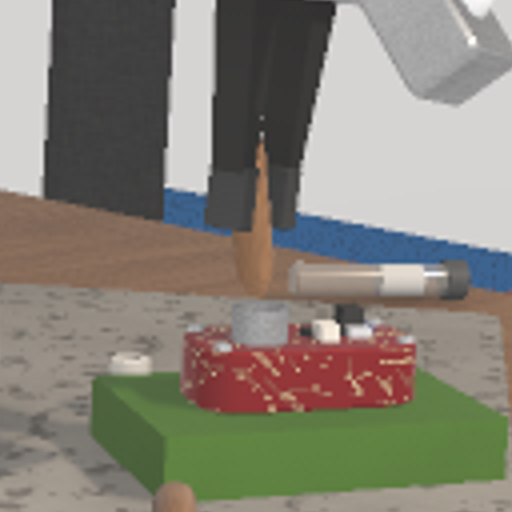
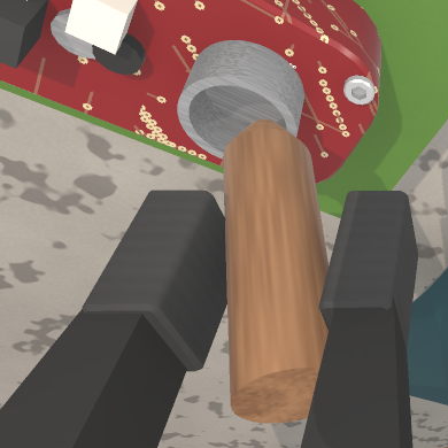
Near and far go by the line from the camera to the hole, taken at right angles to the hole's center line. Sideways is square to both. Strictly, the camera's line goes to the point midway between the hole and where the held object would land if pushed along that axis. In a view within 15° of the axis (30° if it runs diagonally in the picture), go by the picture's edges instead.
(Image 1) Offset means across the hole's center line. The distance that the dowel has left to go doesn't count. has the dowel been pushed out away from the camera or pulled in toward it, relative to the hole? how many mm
pulled in toward the camera, 5.1 mm
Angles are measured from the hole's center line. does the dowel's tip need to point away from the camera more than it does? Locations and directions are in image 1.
no
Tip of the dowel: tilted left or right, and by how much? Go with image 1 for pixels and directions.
Right by 8°
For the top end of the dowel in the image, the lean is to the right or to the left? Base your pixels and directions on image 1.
left
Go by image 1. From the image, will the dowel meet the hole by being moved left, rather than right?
No
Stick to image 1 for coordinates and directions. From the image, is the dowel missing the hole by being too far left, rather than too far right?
Yes
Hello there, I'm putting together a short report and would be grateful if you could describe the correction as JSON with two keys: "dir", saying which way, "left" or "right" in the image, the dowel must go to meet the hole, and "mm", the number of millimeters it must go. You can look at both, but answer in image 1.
{"dir": "right", "mm": 1.5}
